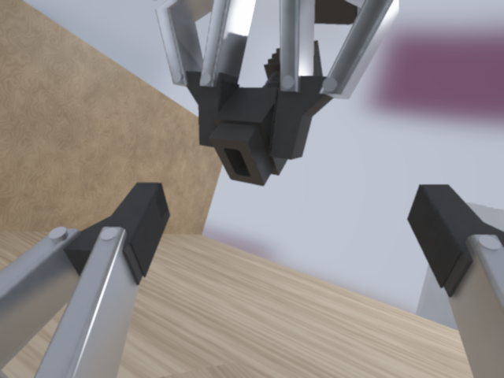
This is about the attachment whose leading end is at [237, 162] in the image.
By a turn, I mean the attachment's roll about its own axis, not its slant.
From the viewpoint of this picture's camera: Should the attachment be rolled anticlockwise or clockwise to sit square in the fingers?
Clockwise
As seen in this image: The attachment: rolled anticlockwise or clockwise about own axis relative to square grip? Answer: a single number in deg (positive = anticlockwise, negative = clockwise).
5
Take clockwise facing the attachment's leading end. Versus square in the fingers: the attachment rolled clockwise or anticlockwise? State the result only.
Anticlockwise
